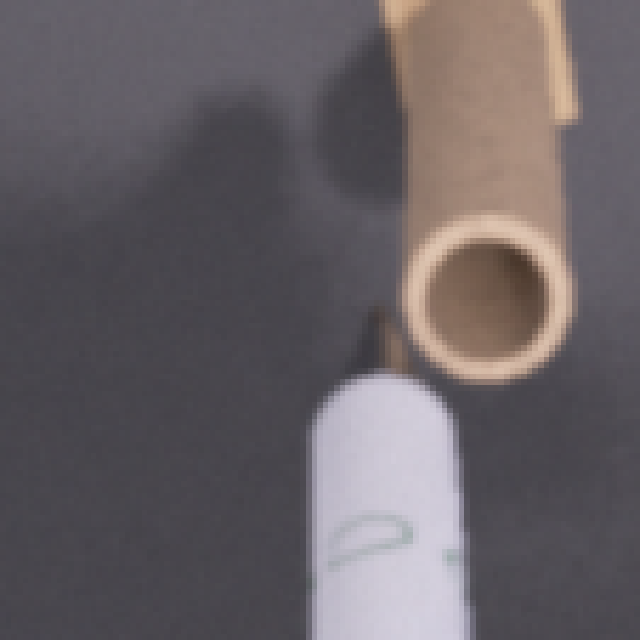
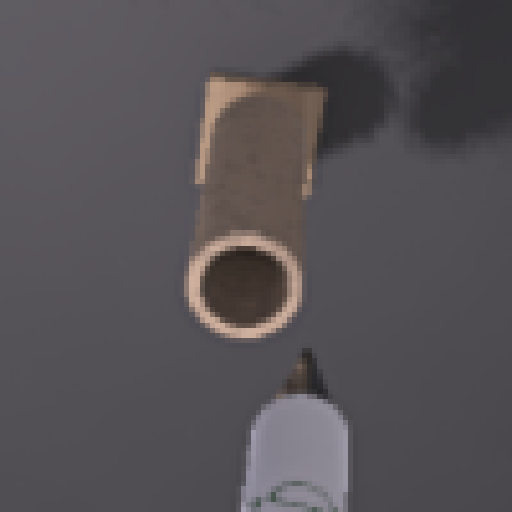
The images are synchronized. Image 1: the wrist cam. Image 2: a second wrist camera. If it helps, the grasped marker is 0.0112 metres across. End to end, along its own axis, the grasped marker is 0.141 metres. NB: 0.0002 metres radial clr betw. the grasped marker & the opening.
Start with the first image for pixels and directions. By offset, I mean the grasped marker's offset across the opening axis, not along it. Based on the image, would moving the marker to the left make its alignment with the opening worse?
Yes
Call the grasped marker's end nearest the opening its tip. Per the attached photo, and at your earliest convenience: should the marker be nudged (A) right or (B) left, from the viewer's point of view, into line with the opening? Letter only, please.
A
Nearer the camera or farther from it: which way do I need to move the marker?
Farther from it.
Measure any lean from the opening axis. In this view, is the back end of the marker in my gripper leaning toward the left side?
No
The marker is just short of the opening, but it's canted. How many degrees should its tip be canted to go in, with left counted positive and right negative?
-2°
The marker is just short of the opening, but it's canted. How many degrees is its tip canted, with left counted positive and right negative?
+2°
